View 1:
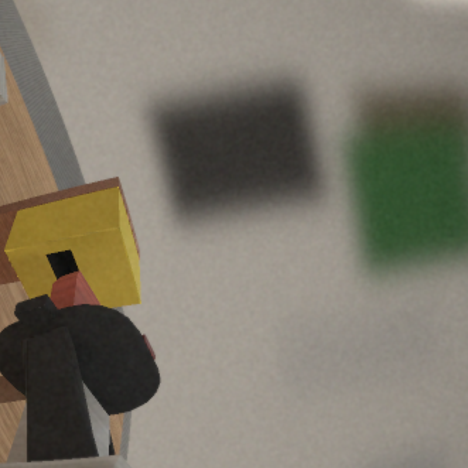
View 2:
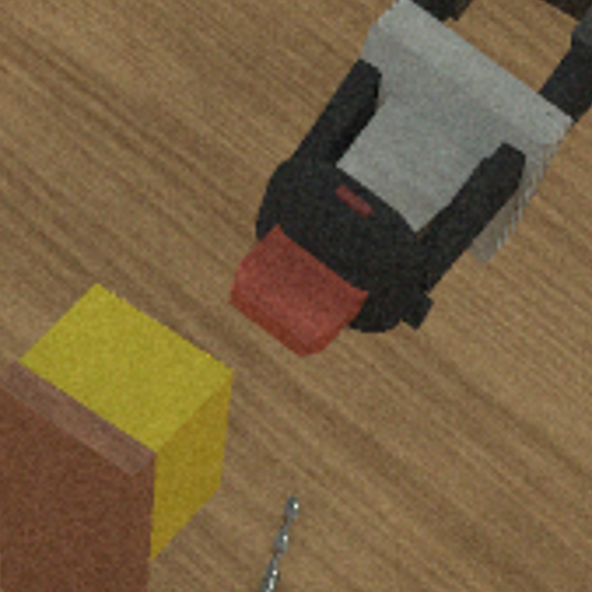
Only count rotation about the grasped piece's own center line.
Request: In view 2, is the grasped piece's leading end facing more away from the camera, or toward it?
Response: Toward

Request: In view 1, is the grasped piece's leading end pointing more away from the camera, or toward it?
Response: Away

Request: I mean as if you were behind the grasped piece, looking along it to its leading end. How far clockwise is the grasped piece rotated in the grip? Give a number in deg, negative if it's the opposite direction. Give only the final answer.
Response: -9.1
